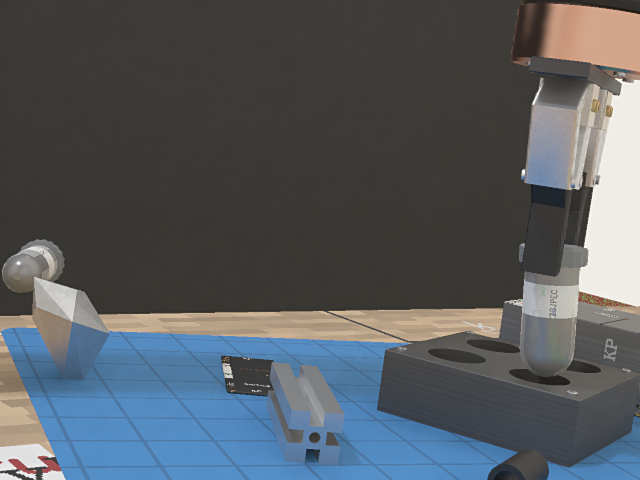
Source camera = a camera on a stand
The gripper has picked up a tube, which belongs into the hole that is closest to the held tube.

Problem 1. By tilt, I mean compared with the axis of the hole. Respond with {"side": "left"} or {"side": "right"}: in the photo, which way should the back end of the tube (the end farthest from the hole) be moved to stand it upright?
{"side": "right"}
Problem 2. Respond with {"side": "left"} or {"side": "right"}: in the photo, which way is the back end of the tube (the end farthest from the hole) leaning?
{"side": "left"}
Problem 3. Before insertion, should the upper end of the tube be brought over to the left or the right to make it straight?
right
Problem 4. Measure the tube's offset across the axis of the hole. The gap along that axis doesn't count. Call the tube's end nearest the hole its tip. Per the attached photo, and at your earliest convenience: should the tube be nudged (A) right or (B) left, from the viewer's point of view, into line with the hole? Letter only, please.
B
